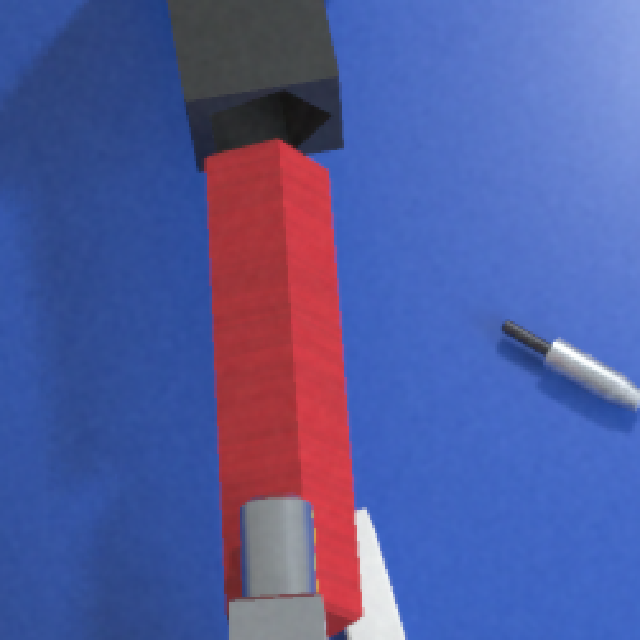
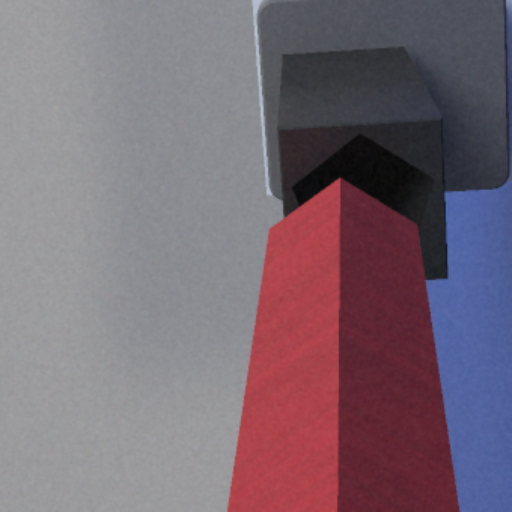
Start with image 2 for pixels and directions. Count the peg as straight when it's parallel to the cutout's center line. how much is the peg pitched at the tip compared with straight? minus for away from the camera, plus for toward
+6°
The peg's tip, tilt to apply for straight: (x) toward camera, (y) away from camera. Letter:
y
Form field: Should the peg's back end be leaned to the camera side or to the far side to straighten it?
The back end should be leaned 6° to the camera side.
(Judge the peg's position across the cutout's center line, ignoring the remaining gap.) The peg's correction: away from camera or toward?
Toward the camera.
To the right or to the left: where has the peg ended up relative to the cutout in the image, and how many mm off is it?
To the left, 5 mm
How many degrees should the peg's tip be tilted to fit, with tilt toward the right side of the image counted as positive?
-3°
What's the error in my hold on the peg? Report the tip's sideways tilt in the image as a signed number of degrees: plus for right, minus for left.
3°
